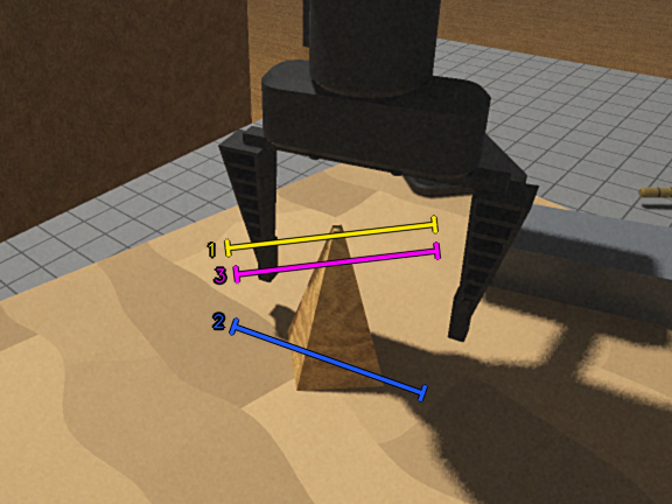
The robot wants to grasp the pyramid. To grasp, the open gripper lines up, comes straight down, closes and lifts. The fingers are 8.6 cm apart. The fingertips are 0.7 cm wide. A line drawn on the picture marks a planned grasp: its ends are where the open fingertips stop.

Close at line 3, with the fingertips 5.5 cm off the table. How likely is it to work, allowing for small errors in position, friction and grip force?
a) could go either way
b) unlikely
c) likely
c
